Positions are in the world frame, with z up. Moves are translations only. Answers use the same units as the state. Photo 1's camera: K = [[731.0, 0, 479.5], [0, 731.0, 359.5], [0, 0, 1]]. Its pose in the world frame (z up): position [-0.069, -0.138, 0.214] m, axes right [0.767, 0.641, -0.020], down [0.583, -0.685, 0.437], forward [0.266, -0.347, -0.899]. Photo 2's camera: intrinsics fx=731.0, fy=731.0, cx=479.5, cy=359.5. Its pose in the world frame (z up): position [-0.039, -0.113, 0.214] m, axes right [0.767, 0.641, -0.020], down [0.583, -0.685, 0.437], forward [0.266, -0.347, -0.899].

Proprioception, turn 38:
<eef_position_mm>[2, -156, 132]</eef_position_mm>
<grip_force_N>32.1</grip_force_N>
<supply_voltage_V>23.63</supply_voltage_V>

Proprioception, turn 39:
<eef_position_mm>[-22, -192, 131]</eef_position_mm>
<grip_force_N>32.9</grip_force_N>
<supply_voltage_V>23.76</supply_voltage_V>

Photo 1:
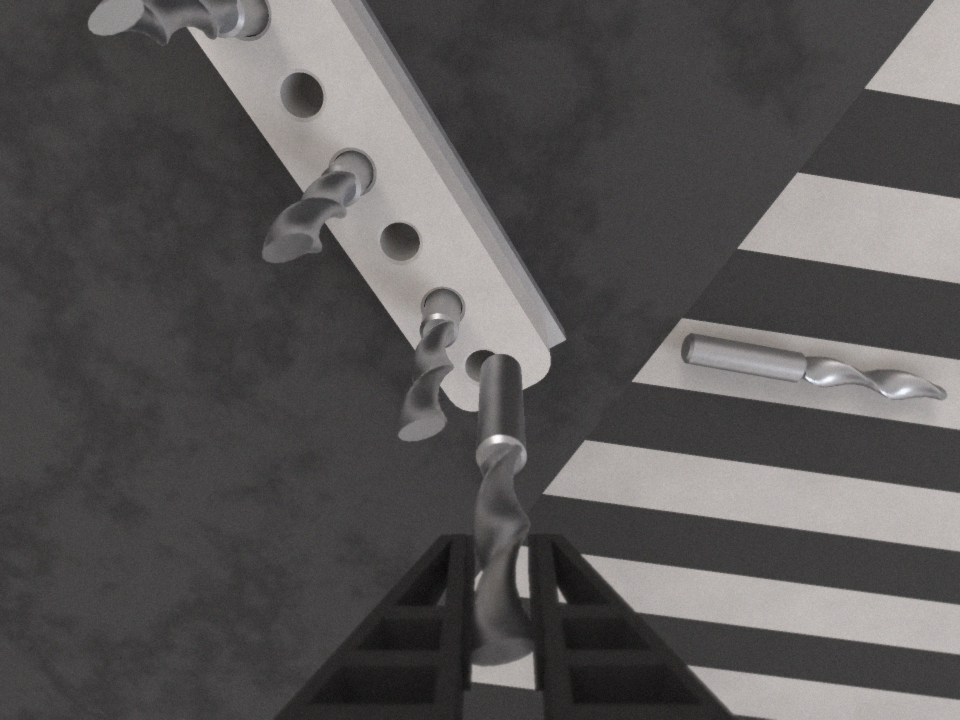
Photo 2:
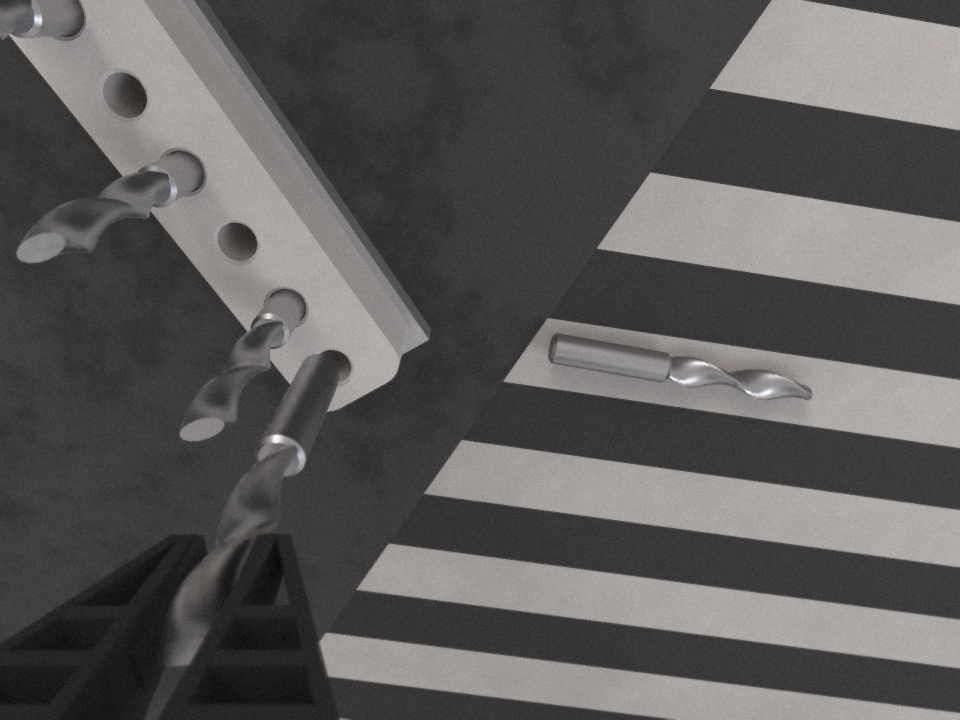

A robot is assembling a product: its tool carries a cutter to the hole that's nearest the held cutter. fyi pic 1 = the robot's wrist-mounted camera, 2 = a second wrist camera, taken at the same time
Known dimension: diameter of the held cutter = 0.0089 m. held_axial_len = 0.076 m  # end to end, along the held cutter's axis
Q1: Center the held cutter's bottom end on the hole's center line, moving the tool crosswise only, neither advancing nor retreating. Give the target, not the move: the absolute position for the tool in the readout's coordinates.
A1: [-17, -204, 131]
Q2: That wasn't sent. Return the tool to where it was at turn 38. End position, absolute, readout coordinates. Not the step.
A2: [2, -156, 132]
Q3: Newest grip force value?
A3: 32.9 N
